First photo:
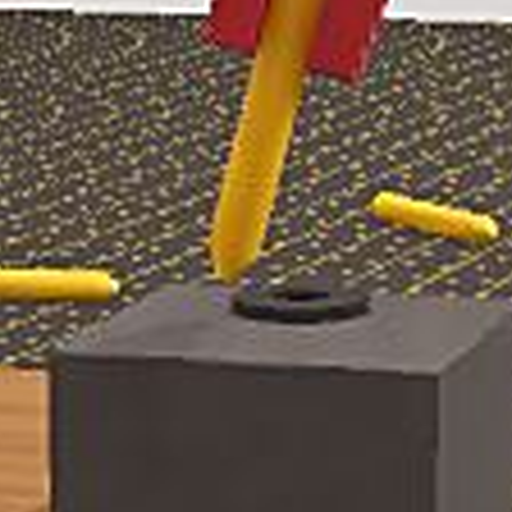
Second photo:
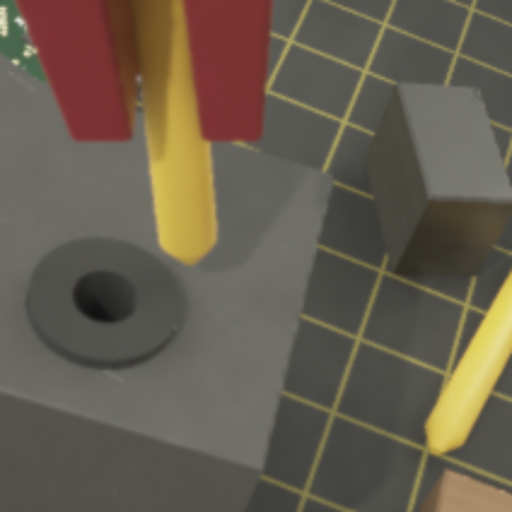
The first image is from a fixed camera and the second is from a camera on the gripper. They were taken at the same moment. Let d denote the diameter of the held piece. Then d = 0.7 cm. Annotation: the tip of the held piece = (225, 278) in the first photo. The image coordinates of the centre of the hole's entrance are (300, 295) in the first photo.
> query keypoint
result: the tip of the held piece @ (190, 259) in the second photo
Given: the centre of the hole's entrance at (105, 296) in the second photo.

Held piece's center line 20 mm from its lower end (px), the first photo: (262, 138)
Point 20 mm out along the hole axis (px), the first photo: (300, 149)
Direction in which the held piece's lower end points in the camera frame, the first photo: [-0.23, 0.92, 0.31]
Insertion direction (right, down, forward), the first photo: [0.02, 0.98, 0.21]
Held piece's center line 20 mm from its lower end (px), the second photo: (178, 141)
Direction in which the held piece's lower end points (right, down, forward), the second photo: [0.00, 0.69, 0.72]
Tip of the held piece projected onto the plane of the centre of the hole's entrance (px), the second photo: (185, 274)
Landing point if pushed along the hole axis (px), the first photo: (225, 301)
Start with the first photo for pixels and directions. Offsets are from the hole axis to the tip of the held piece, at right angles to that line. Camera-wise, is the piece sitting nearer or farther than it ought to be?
nearer
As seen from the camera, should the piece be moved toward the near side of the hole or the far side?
far
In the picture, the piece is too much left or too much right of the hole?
Too much left
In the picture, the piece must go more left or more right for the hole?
More right
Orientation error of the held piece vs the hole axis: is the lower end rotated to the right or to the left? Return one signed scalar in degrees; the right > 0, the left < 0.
-14
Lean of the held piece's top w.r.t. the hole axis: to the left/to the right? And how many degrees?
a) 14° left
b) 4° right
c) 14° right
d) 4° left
c
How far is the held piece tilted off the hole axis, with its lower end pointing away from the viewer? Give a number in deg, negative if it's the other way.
+5
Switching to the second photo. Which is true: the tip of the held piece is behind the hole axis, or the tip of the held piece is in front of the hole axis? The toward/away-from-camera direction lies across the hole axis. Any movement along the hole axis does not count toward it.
Behind
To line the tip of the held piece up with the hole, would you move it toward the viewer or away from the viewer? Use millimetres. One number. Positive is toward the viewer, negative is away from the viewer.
+7
